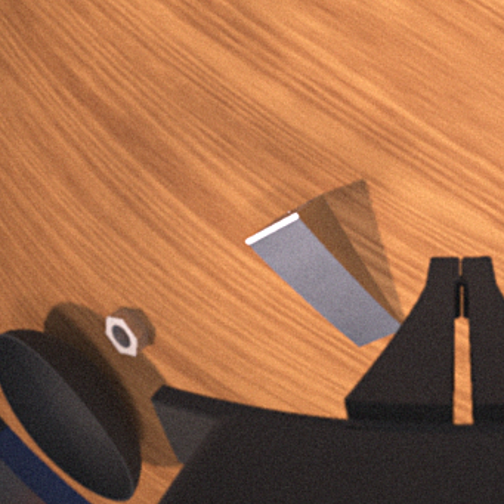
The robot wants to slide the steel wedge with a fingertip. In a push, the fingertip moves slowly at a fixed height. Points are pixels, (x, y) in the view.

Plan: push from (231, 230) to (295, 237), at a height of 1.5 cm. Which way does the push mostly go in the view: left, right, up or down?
right

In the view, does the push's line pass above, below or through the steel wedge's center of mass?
Above it

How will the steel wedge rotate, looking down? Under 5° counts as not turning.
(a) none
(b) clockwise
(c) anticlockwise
b
